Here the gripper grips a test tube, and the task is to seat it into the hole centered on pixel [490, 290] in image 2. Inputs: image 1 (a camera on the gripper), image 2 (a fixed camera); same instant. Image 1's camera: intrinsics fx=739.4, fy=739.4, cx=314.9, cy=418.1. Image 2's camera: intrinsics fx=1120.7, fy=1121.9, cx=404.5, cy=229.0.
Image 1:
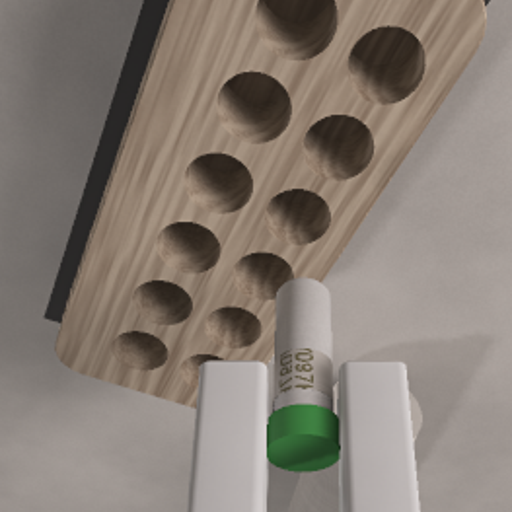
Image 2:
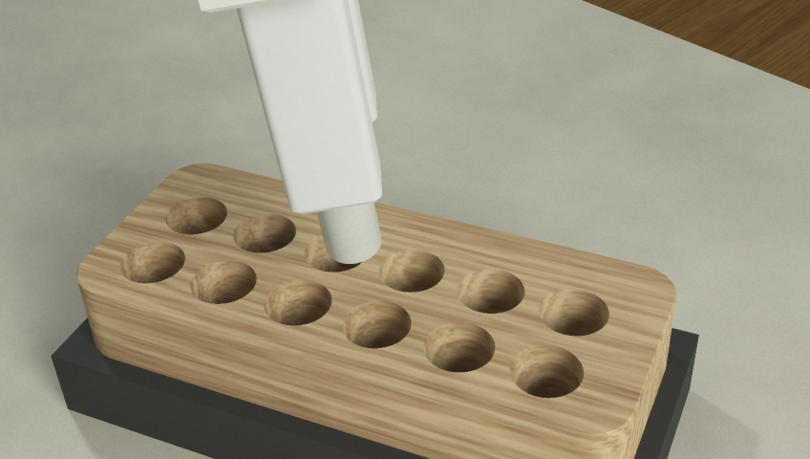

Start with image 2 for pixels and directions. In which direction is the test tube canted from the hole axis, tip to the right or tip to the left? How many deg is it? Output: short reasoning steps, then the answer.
Tip at (354, 247)
10 mm back along its center line: (346, 209)
If it were straight, that would be at (351, 208)
The difference has a component of 5.6 px to the left
At about 4.95 px/mm, that's 5.6 / 4.95 = 1.1 mm
Its back end leans asin(1.1 / 10) = 6° that way, so its tip points to the right
Answer: 6 degrees right
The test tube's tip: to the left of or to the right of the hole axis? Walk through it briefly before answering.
Tip at (354, 247), hole at (490, 290)
Gap along the axis ≈ 22.9 mm
Pushed straight in, it lands at (361, 328)
Its miss has a component of 130.7 px to the left
Scale that way ≈ 4.48 px/mm
Offset = 130.7 / 4.48 = 29.2 mm
Answer: Left
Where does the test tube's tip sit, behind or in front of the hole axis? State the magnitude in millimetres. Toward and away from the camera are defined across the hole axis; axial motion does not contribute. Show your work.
Image 2: tip at (354, 247), hole at (490, 290)
Image 1: tip at (303, 294), hole at (254, 109)
Let g be the gap along the axis, d the offset away from image 2's camera, and s the offset to the right in image 2
s ≈ -29.2 mm
In image 2 it looks 8.4 mm out along the axis: 0.75 g + 0.66 d + 0.05 s = 8.4
In image 1 it looks 13.4 mm across the axis (right is positive): -1.0 d - 0.08 s = 13.4
Solving: g = 22.9 mm, d = -11.1 mm
Answer: 11.1 mm in front
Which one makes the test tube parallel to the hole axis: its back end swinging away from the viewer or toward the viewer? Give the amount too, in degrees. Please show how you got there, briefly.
Tip at (354, 247)
10 mm back along its center line: (346, 209)
If it were straight, that would be at (351, 208)
The difference has a component of 0.1 px toward the viewer
At about 2.99 px/mm, that's 0.1 / 2.99 = 0.0 mm
Its back end leans asin(0.0 / 10) = 0° that way
Answer: 0 degrees
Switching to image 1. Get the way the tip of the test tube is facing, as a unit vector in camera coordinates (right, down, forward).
[-0.01, -0.84, 0.55]
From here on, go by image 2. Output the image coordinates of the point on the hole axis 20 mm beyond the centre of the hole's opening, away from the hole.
(491, 220)
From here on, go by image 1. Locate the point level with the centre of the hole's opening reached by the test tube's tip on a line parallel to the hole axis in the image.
(302, 230)
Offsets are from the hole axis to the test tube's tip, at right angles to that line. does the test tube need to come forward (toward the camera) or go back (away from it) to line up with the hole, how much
forward, 29.2 mm
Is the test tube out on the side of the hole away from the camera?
Yes
